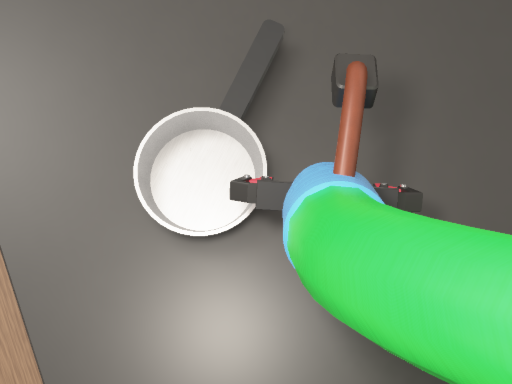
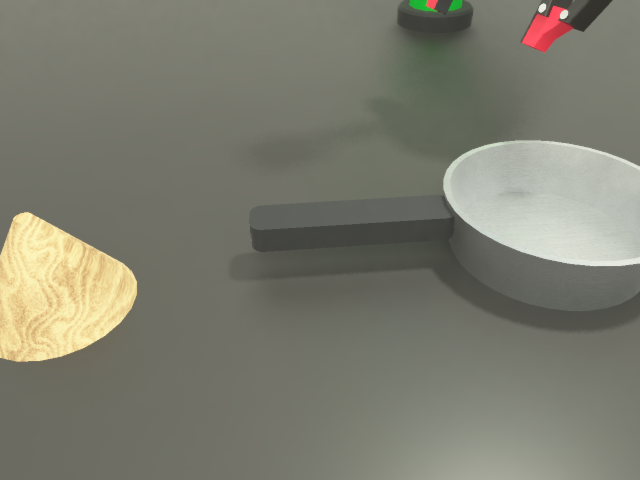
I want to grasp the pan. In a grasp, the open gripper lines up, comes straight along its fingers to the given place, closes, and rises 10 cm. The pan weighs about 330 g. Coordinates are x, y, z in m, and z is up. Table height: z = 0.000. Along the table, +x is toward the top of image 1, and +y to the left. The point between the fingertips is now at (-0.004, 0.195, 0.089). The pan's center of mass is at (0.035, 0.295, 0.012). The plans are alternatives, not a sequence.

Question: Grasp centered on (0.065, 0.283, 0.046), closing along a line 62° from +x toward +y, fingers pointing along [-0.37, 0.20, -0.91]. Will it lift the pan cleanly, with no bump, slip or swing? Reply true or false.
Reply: false

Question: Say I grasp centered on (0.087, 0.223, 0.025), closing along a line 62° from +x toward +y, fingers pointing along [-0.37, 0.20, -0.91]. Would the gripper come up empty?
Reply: Yes

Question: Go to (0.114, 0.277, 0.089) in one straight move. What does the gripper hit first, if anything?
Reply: Nothing

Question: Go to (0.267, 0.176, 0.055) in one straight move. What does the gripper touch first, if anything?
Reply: Nothing
